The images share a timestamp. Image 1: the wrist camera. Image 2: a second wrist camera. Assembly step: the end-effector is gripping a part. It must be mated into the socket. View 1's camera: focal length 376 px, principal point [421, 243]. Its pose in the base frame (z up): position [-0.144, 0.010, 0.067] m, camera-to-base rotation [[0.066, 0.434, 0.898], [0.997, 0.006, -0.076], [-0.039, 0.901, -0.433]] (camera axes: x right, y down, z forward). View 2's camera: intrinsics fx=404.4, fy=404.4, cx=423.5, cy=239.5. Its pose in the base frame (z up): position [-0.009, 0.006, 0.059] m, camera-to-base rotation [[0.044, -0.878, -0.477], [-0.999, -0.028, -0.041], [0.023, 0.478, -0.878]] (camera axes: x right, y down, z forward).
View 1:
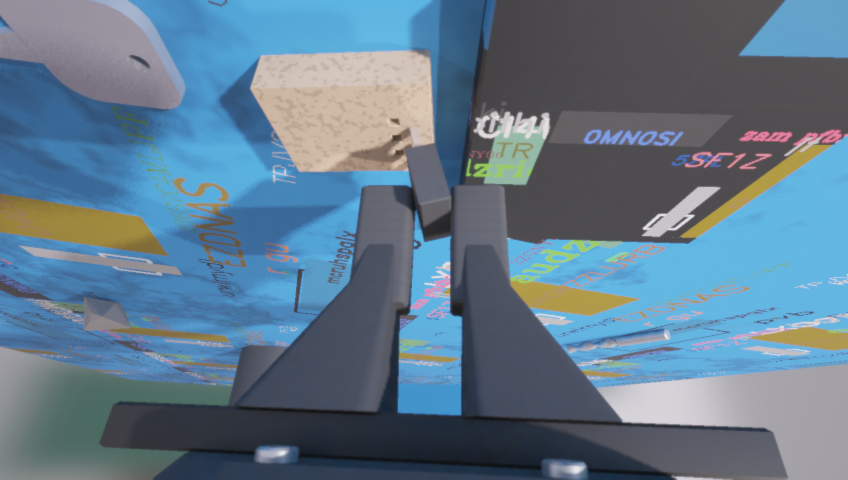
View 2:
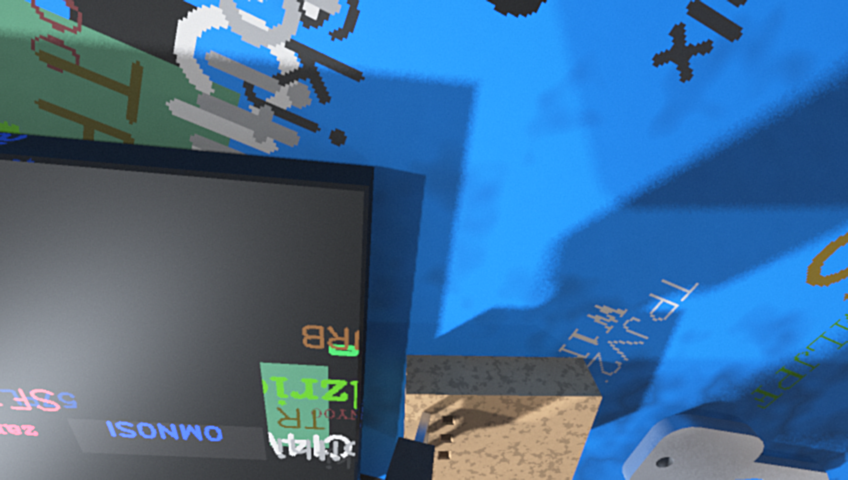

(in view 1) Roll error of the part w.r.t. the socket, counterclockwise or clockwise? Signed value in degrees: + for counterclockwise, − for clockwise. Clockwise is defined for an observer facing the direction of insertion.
0.0
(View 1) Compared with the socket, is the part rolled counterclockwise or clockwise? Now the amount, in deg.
0.0°
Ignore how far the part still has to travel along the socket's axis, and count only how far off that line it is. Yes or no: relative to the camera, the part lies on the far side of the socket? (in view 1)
Yes
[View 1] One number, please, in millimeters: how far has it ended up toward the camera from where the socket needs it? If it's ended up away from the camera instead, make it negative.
-1.1 mm
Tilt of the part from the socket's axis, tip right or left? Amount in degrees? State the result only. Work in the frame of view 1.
left, 14.4°
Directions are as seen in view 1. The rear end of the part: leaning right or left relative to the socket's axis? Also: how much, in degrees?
right, 14.4°
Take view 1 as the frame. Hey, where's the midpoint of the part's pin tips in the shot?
[415, 145]
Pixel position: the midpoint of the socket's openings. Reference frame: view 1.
[396, 139]
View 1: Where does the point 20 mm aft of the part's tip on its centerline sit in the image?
[435, 219]
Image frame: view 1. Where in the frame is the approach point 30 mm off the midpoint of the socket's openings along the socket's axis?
[386, 261]
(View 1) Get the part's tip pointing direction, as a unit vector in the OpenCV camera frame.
[-0.21, -0.87, 0.44]
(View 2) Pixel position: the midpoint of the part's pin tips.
[424, 434]
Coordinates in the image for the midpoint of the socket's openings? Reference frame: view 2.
[446, 438]
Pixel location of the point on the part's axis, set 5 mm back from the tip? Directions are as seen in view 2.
[418, 458]
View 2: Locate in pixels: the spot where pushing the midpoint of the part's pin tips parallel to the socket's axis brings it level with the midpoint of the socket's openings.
[424, 432]
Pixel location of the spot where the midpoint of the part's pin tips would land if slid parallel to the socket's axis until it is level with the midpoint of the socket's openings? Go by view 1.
[415, 143]
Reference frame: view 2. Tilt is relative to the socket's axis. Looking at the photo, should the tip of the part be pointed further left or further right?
It should be pointed further left.
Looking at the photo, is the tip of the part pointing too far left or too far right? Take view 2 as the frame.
It's pointing too far right.
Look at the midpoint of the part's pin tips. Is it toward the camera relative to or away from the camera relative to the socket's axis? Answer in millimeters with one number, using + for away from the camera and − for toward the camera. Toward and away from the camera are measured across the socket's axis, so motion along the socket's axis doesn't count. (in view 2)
-2.1
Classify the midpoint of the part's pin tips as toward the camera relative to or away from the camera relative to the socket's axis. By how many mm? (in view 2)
toward, 2.1 mm
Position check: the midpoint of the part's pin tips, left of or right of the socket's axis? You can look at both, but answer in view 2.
left
